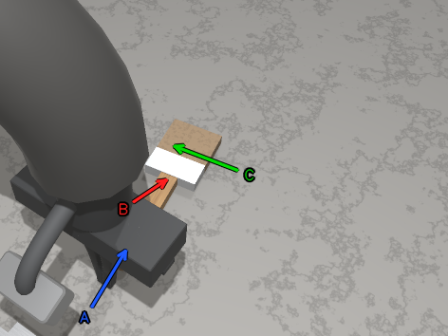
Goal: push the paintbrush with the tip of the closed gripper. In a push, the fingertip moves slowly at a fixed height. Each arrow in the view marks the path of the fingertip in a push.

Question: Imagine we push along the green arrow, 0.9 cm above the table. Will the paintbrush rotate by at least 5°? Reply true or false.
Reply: true

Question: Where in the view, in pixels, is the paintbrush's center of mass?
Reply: (170, 176)

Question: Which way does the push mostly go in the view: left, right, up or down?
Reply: left

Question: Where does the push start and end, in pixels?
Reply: From (237, 170) to (175, 146)
